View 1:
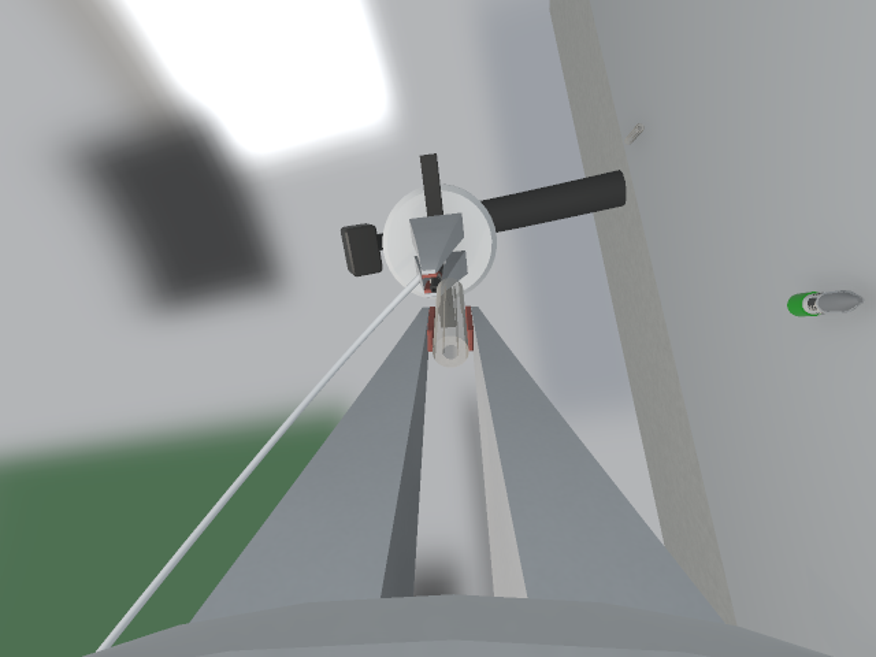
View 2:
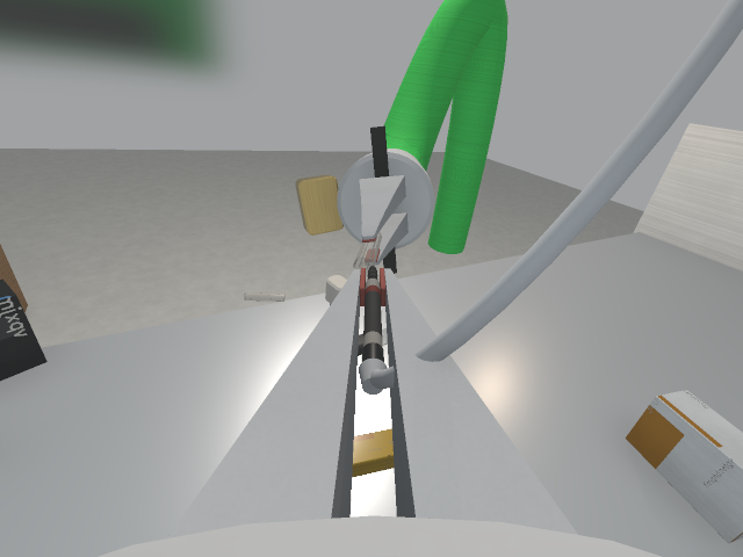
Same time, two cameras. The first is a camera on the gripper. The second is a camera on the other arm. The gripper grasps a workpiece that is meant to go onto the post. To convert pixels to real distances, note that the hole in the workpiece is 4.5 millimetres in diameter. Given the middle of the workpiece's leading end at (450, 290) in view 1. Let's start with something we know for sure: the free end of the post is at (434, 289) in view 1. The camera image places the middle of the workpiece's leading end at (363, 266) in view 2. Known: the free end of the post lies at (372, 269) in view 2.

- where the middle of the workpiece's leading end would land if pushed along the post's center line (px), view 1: (450, 277)

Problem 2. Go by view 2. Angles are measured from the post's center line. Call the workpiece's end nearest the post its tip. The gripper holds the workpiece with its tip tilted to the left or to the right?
The tip is tilted to the left.

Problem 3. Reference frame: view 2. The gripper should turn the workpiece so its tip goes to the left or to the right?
So the tip goes to the right.
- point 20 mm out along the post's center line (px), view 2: (372, 252)
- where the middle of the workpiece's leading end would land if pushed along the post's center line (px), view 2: (362, 285)

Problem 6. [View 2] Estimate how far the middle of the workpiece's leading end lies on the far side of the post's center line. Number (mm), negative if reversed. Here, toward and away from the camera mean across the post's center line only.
+8

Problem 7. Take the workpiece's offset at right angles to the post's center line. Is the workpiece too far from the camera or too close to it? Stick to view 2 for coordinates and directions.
Too far from the camera, by 8 mm.
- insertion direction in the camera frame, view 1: [0.03, -0.34, 0.94]
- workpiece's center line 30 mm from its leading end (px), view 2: (370, 246)
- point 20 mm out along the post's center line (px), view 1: (431, 302)
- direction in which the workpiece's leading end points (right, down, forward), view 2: [-0.10, 0.41, -0.91]
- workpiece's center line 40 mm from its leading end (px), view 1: (450, 337)

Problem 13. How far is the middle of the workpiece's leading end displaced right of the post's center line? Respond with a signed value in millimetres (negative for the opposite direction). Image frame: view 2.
-4

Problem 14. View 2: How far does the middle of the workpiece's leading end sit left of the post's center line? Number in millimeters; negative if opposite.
+4

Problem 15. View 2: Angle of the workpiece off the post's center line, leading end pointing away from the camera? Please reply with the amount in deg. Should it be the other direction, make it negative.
0

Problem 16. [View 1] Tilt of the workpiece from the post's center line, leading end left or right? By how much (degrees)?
left, 1 degree
